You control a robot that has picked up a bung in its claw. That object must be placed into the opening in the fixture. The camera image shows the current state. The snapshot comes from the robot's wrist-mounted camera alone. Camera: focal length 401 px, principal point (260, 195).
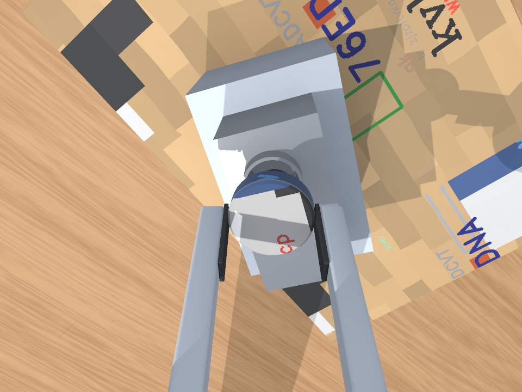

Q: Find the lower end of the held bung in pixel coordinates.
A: (274, 187)

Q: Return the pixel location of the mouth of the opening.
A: (272, 185)

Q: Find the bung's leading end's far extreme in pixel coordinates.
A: (274, 205)

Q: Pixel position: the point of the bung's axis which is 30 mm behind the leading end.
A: (270, 220)

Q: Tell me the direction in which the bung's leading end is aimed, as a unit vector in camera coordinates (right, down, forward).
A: [0.08, -0.46, 0.88]

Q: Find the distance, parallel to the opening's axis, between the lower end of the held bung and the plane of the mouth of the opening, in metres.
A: 0.0032 m

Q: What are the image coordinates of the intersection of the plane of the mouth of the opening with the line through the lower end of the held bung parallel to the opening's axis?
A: (274, 184)

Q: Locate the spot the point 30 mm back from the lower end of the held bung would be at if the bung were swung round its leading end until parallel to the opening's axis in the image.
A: (274, 220)

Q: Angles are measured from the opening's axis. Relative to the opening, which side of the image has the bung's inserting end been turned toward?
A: Right

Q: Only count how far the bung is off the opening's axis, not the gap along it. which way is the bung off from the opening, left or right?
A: right

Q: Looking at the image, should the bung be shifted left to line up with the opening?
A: Yes
